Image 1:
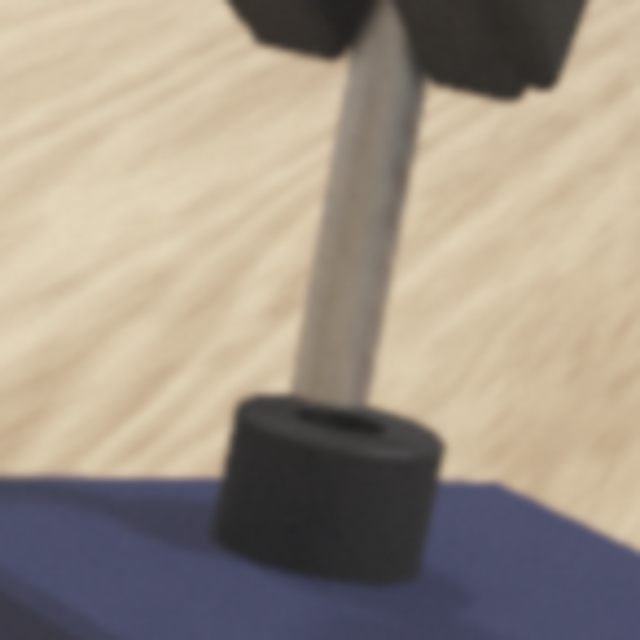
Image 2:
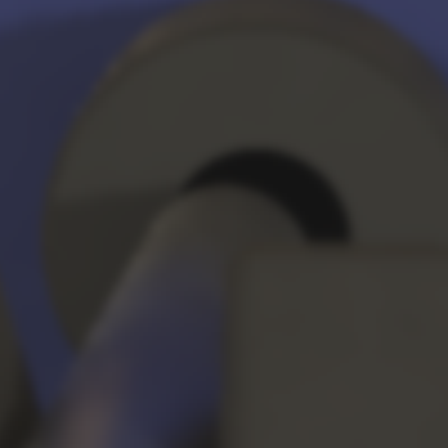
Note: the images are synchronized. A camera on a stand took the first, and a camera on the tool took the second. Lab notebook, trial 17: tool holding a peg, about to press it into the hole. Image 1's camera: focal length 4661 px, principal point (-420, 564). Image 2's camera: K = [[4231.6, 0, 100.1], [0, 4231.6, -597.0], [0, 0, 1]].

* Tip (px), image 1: (329, 395)
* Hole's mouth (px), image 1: (341, 420)
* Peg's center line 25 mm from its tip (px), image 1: (393, 45)
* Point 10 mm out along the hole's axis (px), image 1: (369, 283)
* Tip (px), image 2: (226, 271)
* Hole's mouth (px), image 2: (258, 241)
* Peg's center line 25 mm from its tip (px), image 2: (153, 434)
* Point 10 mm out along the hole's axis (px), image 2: (240, 296)
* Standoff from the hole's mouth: 1.7 mm
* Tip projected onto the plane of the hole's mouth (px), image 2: (229, 262)
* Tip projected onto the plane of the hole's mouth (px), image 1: (324, 418)

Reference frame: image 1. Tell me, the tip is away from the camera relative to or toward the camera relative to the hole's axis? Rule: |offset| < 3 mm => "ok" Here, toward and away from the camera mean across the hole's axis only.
ok

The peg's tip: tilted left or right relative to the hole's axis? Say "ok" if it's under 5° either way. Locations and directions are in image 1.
ok

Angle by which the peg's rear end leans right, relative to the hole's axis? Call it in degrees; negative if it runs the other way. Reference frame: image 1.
-1.0

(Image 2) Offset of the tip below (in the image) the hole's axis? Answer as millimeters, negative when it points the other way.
+0.7

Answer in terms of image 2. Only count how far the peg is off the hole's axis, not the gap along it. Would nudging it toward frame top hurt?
No
